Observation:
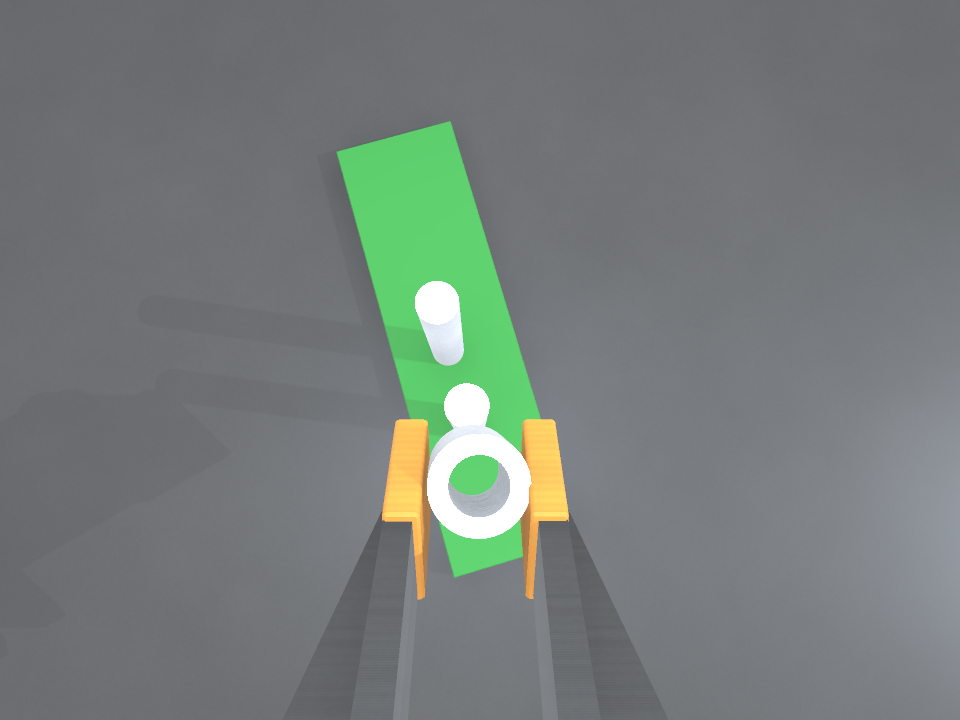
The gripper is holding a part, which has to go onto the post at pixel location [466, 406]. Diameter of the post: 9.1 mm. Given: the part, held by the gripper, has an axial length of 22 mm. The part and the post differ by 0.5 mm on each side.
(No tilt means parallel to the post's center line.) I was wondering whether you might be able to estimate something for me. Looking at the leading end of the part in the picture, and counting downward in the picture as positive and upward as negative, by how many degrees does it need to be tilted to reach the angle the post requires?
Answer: +7°
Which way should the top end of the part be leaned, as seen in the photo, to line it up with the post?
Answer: Left
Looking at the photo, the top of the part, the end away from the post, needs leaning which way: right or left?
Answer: left
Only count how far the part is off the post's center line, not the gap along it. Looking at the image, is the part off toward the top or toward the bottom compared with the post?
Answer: It's off toward the bottom of the image.
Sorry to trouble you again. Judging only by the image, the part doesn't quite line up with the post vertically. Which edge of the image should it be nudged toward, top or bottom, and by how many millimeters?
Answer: Top, 12.4 mm
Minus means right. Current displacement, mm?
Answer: -1.2 mm
